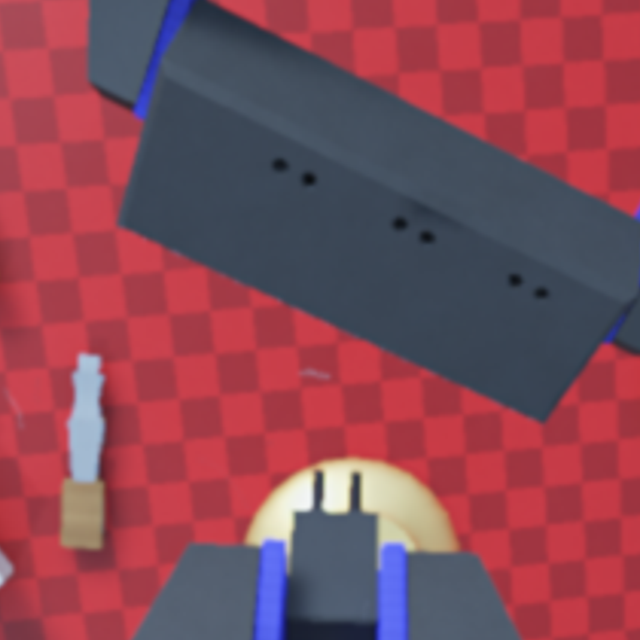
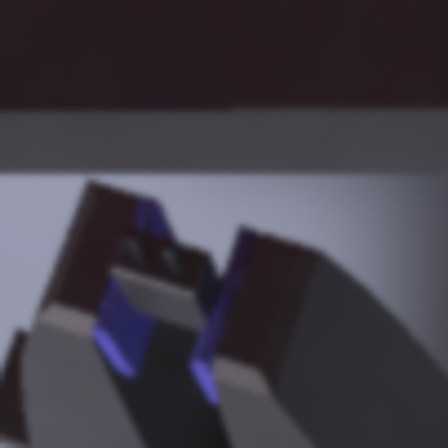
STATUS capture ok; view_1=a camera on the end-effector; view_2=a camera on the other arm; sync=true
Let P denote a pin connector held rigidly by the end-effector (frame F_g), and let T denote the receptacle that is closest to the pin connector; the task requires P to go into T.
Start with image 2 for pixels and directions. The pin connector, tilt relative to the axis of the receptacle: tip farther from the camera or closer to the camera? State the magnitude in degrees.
farther, 5°
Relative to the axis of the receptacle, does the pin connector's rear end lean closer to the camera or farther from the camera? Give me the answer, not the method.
closer
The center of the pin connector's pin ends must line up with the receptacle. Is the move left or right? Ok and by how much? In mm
0.0 mm
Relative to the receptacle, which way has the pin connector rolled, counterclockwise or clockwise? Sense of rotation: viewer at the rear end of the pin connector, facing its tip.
counterclockwise
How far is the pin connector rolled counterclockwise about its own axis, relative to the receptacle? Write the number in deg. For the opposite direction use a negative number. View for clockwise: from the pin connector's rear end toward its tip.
20
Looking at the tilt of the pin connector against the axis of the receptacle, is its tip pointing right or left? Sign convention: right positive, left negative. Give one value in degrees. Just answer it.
-10
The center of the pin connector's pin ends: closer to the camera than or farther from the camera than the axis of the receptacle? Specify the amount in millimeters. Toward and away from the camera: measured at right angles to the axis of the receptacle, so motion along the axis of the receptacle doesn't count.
closer, 0.1 mm
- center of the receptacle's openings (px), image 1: (413,231)
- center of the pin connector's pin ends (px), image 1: (337,474)
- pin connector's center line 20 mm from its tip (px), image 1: (331,632)
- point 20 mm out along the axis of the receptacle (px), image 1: (379,339)
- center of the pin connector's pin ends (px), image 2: (148,237)
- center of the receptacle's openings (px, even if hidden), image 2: (157,105)
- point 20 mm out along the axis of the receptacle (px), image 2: (152,178)
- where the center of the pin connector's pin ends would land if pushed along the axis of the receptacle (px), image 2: (157,106)
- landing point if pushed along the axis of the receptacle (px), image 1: (413,231)
